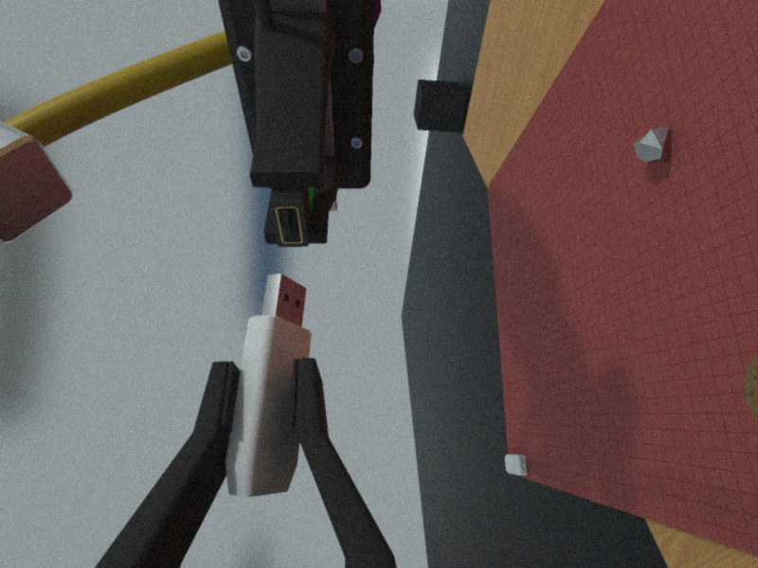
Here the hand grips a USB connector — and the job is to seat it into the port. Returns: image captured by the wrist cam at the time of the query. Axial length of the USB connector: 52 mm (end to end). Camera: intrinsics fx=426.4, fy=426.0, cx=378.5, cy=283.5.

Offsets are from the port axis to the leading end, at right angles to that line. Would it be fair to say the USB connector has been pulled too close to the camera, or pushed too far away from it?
pushed

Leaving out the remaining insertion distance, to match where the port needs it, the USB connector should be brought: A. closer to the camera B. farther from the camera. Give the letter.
A

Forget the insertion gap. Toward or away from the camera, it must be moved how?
Toward the camera

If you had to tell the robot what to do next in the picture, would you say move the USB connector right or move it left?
I'd say move it left.

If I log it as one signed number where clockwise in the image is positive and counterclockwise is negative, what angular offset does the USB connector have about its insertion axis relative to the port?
-25°

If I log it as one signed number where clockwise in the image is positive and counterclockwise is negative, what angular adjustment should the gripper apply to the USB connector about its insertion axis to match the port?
25°

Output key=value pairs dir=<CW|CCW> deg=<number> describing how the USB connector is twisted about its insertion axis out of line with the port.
dir=CCW deg=25

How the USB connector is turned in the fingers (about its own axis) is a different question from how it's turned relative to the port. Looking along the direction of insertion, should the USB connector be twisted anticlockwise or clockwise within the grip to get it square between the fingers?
clockwise

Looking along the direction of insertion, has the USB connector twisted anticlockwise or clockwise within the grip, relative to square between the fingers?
anticlockwise

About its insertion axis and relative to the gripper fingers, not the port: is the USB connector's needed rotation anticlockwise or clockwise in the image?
clockwise

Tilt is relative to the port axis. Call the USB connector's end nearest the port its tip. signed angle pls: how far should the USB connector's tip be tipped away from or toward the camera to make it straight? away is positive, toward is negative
+20°

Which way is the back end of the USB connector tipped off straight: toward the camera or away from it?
The back end is tipped away from the camera.

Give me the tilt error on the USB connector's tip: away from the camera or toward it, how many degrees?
Toward the camera, 20°
